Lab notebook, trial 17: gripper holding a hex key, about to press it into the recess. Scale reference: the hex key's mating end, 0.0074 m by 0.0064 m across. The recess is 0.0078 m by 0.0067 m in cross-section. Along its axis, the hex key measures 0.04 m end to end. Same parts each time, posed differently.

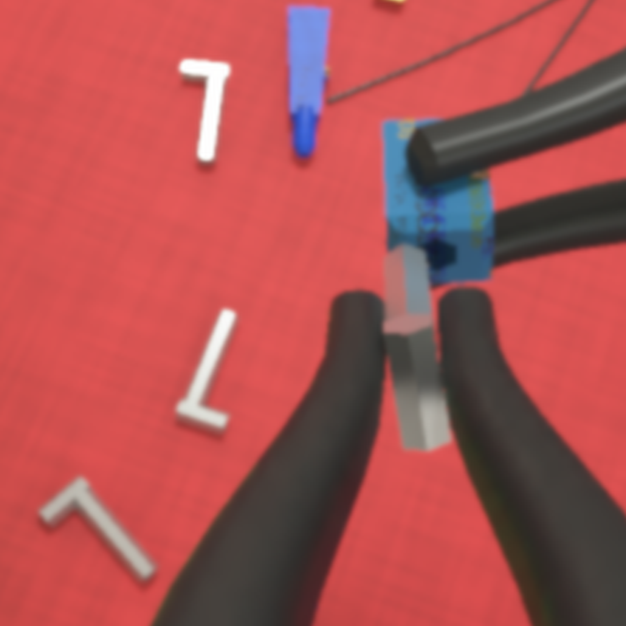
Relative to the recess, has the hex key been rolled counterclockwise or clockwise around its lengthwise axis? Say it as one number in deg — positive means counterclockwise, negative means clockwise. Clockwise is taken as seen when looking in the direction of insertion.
7

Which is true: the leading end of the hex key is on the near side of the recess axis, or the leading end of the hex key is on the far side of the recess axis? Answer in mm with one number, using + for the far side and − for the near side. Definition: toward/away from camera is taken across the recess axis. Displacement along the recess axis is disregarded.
0

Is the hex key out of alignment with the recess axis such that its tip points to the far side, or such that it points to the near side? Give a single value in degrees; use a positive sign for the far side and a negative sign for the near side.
31
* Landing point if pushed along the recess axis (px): (405, 256)

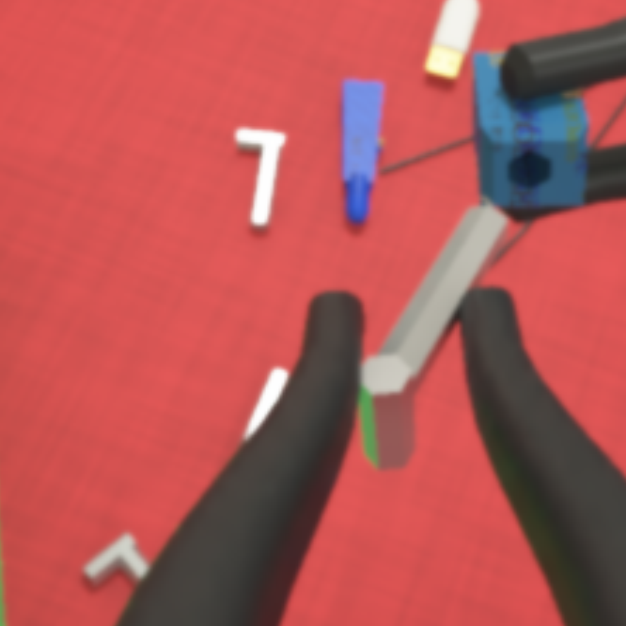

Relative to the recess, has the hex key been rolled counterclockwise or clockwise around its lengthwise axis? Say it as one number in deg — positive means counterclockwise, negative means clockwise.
0

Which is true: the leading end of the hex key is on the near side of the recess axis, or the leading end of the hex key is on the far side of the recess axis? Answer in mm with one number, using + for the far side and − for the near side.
1

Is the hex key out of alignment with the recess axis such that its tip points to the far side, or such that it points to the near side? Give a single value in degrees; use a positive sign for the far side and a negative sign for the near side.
-1
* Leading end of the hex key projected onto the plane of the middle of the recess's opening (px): (485, 180)

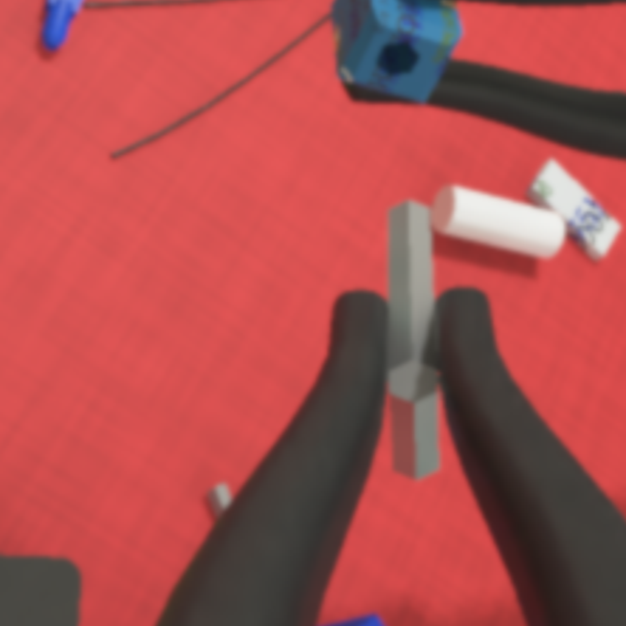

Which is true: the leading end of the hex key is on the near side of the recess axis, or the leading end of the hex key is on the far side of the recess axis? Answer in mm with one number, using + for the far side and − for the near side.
3

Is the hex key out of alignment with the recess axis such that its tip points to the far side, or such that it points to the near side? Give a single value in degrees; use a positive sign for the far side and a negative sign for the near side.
2
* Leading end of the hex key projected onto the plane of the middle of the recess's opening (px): (389, 74)

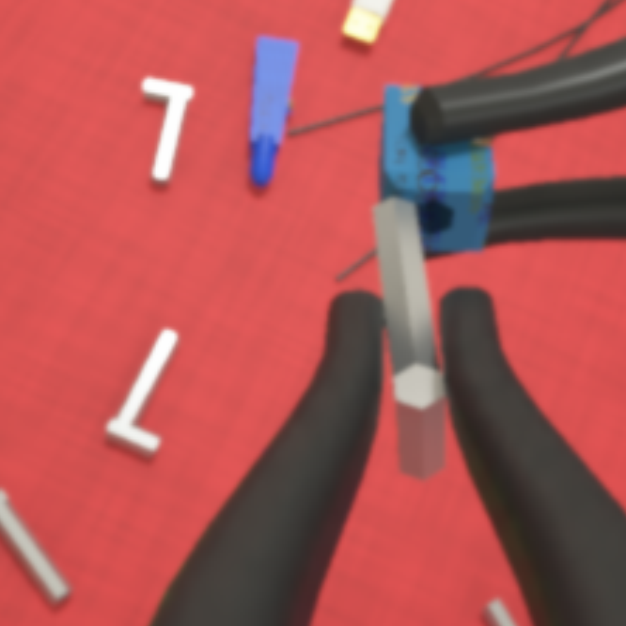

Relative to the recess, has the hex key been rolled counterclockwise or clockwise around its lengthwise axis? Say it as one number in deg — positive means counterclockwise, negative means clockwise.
6

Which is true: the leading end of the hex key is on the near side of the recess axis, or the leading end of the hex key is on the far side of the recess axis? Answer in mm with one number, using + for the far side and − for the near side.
-3

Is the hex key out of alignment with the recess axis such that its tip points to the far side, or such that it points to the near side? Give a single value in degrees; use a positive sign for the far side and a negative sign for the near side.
-3
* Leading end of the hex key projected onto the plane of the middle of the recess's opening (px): (393, 206)

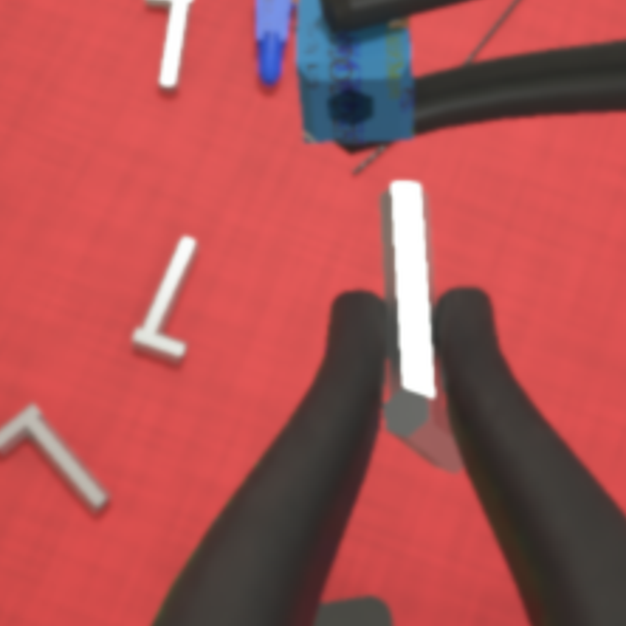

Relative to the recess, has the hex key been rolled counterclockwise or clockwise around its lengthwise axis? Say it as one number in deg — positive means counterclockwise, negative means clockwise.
24

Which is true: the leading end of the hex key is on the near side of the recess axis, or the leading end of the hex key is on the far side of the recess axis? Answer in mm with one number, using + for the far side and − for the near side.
11

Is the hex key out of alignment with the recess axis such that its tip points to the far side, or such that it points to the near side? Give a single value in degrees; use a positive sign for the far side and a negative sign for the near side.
-12
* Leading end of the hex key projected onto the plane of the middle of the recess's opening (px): (402, 158)

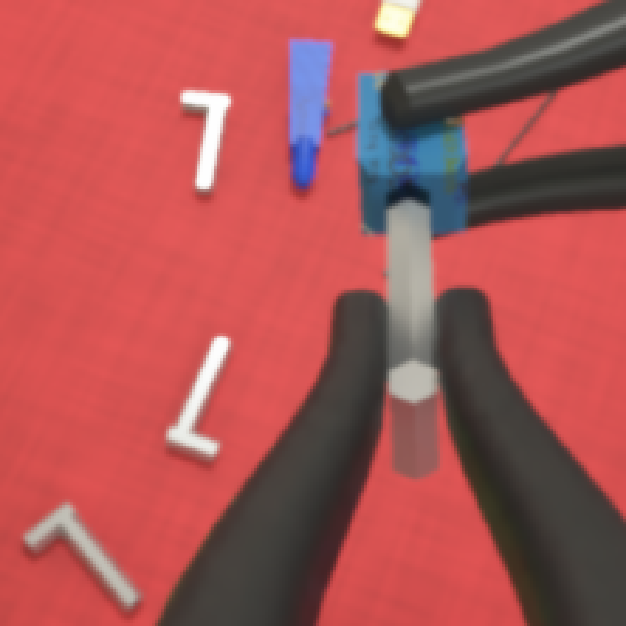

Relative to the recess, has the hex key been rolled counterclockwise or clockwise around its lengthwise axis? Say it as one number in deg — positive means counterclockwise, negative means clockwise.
0

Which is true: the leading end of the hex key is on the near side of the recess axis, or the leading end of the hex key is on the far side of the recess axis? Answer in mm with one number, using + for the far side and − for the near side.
0

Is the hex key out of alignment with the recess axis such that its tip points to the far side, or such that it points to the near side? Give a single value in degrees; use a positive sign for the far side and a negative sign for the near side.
0
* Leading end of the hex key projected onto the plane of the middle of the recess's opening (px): (408, 201)

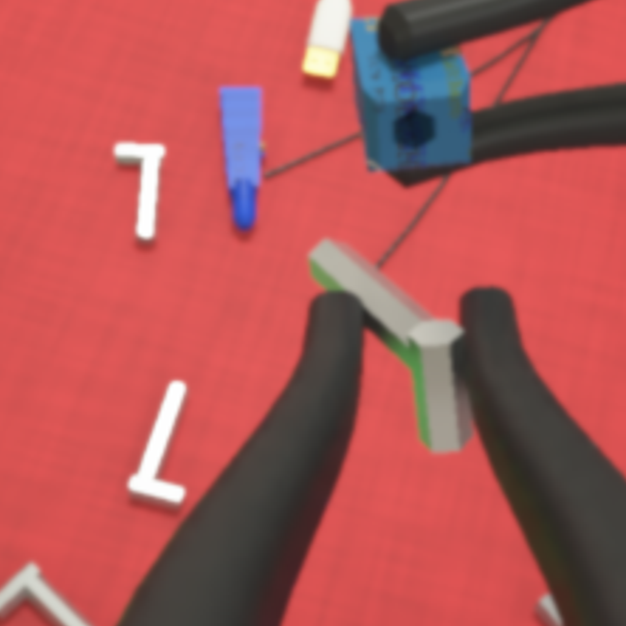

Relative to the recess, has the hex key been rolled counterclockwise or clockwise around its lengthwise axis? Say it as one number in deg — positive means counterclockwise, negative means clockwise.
0

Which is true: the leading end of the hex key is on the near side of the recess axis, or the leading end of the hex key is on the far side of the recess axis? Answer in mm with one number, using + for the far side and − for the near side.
12

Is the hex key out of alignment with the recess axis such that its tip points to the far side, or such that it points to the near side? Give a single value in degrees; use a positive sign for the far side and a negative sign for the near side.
12
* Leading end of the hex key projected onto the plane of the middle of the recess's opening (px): (321, 210)

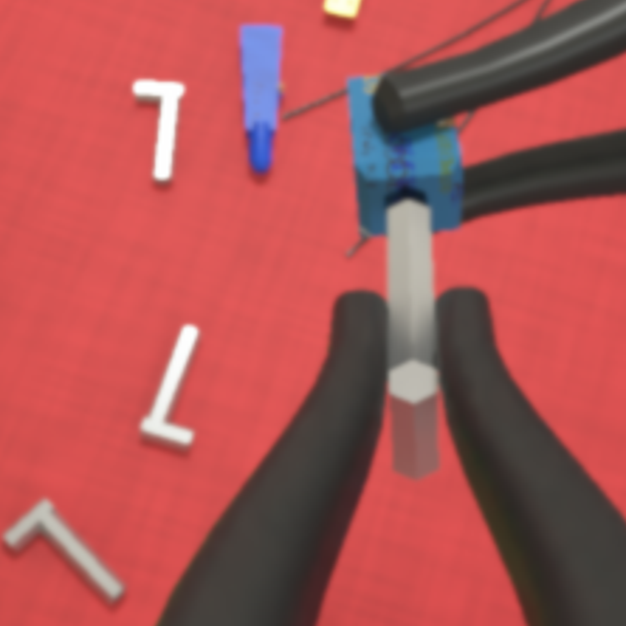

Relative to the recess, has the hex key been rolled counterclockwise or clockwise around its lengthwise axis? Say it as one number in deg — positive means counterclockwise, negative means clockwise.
0

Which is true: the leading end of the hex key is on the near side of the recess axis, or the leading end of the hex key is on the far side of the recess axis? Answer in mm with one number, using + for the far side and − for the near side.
-4

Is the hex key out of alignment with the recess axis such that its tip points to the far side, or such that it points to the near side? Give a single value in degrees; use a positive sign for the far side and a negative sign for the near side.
2
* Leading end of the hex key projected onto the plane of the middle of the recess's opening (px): (404, 186)
